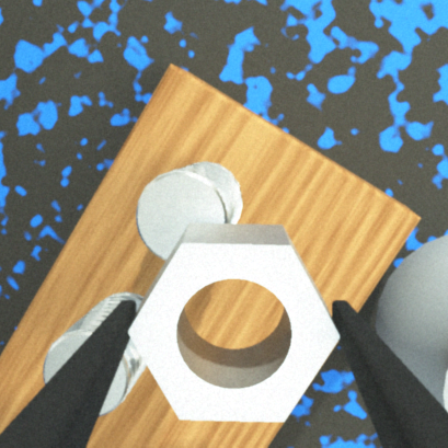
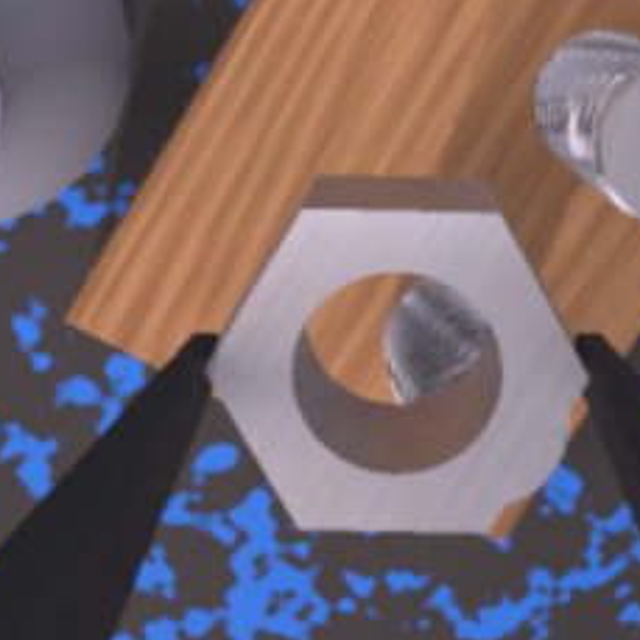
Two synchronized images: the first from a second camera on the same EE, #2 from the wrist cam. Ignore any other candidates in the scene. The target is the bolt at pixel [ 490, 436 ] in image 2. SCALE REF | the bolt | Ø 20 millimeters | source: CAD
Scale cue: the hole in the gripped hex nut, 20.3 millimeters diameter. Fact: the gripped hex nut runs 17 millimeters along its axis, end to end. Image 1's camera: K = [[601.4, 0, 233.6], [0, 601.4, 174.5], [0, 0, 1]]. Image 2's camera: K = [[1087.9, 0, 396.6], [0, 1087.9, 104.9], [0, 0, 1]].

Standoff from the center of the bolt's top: 2 mm
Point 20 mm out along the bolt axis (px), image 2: (530, 533)
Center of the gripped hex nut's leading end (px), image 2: (397, 316)
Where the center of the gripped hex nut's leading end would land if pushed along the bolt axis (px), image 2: (394, 309)
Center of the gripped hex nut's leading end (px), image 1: (234, 301)
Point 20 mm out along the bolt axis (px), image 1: (157, 236)
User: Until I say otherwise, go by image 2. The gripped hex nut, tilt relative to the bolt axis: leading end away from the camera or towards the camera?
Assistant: Away
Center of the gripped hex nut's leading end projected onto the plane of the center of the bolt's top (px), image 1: (235, 297)
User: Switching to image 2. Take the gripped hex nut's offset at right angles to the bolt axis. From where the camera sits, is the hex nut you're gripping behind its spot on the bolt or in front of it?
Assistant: In front
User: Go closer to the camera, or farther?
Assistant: Farther.
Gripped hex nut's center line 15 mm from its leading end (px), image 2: (397, 366)
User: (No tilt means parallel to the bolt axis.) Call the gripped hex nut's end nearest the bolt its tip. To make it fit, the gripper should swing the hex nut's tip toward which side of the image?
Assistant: Left
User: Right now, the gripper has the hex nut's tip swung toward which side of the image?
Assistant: Right
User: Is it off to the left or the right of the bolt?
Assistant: left
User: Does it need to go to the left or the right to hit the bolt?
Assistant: right
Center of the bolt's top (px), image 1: (180, 218)
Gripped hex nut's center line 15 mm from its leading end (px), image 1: (234, 330)
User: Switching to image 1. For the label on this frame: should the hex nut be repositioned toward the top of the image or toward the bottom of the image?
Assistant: Top
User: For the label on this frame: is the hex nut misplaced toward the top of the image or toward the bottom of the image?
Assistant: Bottom
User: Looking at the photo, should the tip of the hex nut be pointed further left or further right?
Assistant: It should be pointed further right.
